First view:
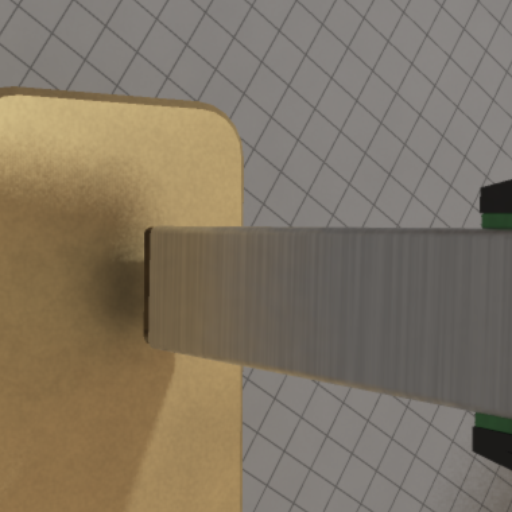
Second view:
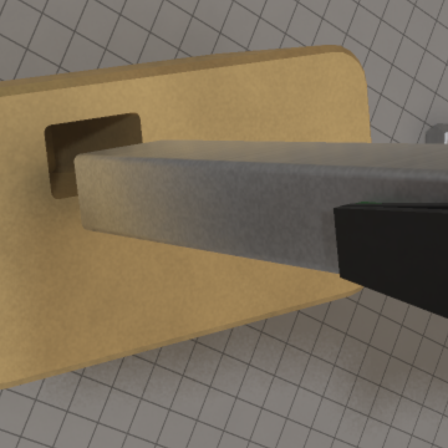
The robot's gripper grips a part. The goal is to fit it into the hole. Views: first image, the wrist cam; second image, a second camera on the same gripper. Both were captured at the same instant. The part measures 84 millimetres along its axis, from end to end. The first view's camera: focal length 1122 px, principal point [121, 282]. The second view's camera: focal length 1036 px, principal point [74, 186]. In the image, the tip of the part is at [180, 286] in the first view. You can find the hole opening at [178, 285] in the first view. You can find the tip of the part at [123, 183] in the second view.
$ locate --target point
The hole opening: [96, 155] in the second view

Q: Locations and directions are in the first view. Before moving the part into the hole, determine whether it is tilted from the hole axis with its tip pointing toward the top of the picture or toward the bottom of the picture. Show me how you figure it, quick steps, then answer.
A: Tip at [180, 286]
50 mm back along its center line: [402, 308]
If it were straight, that would be at [398, 294]
The difference has a component of 13.5 px toward the bottom of the picture
At about 8.49 px/mm, that's 13.5 / 8.49 = 1.6 mm
Its tail end leans asin(1.6 / 50) = 2° that way, so its tip points toward the top of the picture
Final answer: Up

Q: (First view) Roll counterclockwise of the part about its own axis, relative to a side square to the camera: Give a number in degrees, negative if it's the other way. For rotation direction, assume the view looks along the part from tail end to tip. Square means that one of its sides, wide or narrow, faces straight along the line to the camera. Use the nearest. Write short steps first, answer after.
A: Across its tip, its midline runs from [179, 339] to [181, 234]
Square to the camera, that would run from [175, 339] to [185, 234]
So it's rolled about 5° counterclockwise
Final answer: 5

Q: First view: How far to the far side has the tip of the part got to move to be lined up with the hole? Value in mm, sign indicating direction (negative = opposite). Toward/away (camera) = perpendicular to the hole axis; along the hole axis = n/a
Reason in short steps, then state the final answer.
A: The first view: tip at [180, 286], hole at [178, 285]
The second view: tip at [123, 183], hole at [96, 155]
Let g be the gap along the axis, d the offset away from the first view's camera, and s the offset downward in the first view
s ≈ 0.2 mm
In the first view it looks 0.4 mm out along the axis: 0.51 g + 0.86 d = 0.4
In the second view it looks 4.4 mm across the axis (down is positive): -0.98 d - 0.19 s = 4.4
Solving: g = 8.4 mm, d = -4.5 mm
Final answer: 4.5

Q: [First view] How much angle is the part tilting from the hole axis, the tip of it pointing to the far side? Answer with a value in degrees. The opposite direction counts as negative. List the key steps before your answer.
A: Tip at [180, 286]
50 mm back along its center line: [402, 308]
If it were straight, that would be at [398, 294]
The difference has a component of 5.1 px to the far side
At about 6.53 px/mm, that's 5.1 / 6.53 = 0.8 mm
Its tail end leans asin(0.8 / 50) = 1° that way, so its tip points to the near side
Final answer: -1
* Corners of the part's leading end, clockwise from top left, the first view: [153, 233], [209, 234], [207, 338], [151, 340]
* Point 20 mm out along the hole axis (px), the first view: [246, 287]
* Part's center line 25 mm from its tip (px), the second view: [210, 191]
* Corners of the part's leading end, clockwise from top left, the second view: [77, 161], [160, 146], [167, 205], [84, 222]
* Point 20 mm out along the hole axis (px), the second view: [155, 160]
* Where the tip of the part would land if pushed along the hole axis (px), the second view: [99, 180]
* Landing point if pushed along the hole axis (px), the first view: [154, 285]
